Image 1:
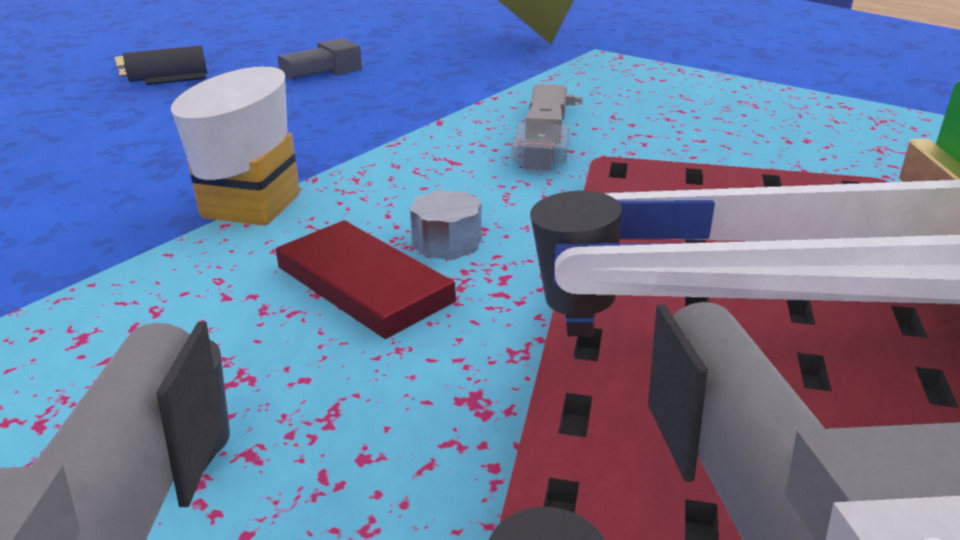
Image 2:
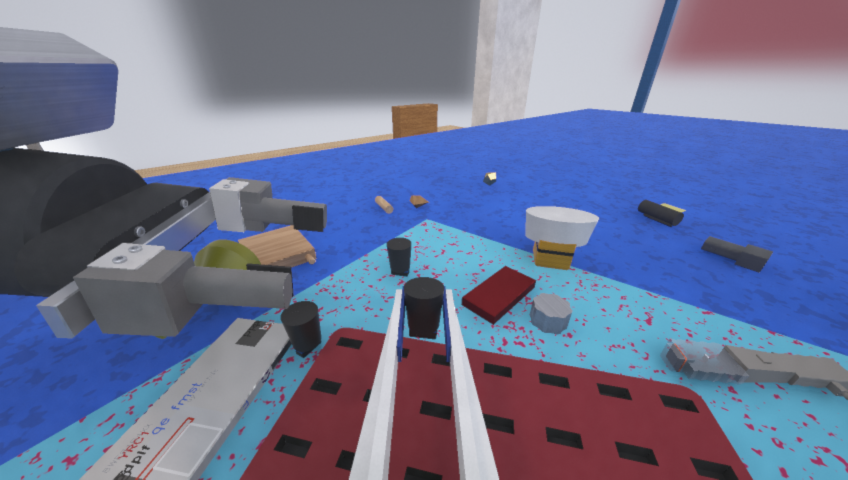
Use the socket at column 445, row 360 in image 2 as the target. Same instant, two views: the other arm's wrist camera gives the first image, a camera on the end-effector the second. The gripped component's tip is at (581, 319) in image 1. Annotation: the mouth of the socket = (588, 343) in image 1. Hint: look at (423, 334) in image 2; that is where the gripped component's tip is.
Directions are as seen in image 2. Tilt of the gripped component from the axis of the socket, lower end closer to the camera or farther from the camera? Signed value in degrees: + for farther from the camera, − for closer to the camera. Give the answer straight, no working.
-6
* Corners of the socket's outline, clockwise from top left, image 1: (578, 326), (602, 328), (597, 361), (572, 358)
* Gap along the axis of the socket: 16 mm
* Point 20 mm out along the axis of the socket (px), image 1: (593, 280)
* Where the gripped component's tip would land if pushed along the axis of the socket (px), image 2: (423, 354)
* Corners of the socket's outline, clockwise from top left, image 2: (433, 353), (459, 358), (457, 368), (431, 363)
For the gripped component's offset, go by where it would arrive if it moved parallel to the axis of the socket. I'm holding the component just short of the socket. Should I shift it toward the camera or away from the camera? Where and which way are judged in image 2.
I should shift it toward the camera.
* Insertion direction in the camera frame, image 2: [0.00, 0.87, 0.49]
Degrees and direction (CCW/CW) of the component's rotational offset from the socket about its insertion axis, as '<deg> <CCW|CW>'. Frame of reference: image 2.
4 CCW
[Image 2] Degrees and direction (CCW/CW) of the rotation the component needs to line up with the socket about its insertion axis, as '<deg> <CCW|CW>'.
4 CW
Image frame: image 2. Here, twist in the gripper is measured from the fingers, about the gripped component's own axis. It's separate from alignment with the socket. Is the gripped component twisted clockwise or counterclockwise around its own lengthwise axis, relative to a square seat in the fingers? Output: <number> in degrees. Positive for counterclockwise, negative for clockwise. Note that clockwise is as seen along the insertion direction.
-9
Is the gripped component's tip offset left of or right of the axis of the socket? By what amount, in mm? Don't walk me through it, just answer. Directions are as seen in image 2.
Left, 12 mm
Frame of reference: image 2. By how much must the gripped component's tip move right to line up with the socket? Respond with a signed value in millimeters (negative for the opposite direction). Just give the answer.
12
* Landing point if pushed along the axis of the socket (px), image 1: (577, 372)
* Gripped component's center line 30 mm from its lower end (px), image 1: (575, 211)
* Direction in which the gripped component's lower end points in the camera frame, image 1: [0.11, 0.85, 0.51]
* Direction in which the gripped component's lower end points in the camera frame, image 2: [-0.01, 0.92, 0.40]
